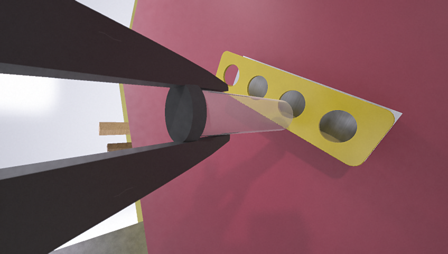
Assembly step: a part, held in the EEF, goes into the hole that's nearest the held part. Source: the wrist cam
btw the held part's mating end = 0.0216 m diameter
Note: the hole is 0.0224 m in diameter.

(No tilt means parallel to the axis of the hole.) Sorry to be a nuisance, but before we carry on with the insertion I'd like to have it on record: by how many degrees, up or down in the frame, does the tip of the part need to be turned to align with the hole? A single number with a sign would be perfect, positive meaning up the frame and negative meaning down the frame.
+2°

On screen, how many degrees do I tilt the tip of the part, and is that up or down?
2°, up

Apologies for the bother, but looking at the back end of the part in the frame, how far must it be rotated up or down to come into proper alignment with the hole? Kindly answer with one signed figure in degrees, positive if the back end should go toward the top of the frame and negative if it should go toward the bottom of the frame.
-2°

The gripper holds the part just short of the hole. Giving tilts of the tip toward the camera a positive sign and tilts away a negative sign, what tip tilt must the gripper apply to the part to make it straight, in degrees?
-5°

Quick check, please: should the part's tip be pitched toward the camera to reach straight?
No

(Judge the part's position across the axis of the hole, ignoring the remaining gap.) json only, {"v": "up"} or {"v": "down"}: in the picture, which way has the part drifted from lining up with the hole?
{"v": "down"}

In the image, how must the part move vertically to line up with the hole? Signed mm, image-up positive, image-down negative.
+8.3 mm

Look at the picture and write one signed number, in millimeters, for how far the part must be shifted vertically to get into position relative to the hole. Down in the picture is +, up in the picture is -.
-8.3 mm
